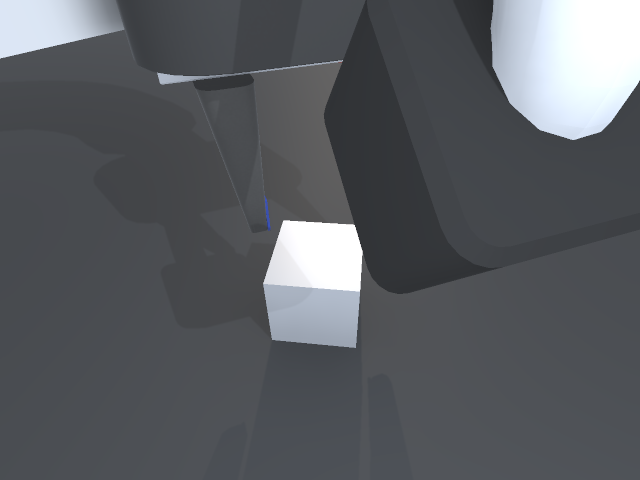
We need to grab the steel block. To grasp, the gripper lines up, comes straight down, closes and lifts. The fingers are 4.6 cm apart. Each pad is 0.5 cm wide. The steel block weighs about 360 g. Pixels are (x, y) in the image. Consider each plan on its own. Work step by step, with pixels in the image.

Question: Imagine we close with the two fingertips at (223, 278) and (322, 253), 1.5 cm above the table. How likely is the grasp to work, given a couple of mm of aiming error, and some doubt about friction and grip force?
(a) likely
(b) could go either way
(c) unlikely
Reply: Way in: a finger hits the steel block at (323, 223).
Answer: c

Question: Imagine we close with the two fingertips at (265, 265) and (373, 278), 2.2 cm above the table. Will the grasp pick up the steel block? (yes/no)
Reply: Way in: clear.
The fingers overlap it by 1.2 cm from their tips.
Width at the pads: 3.4 cm
Once gripped, the pads press on it head-on.
Weight: about 360 g
Center of mass: (318, 282), 0.1 cm horizontally from the middle of where it's gripped
The pads can hold that.
Answer: yes
